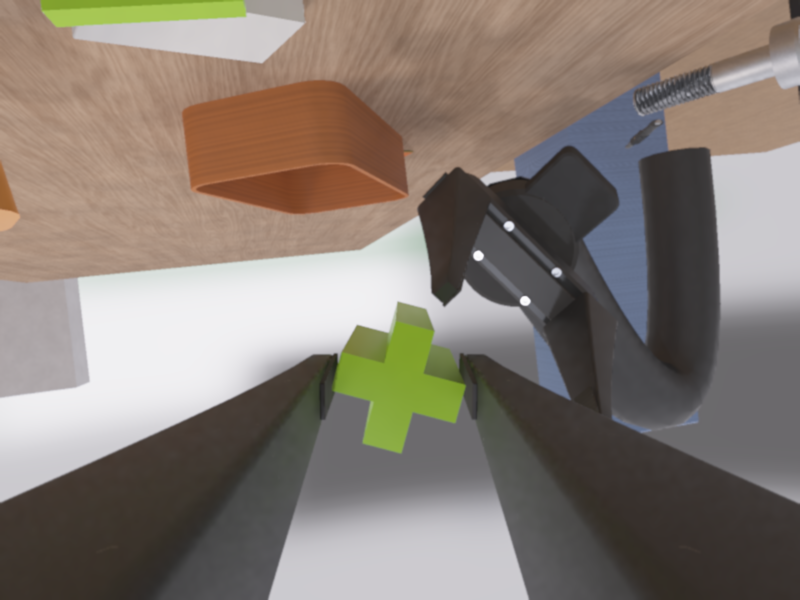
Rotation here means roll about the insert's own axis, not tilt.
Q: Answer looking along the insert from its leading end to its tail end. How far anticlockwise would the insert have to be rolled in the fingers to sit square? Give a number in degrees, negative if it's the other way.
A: -15
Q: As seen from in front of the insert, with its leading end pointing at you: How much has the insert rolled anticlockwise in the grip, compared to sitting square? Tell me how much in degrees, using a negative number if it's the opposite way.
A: +15
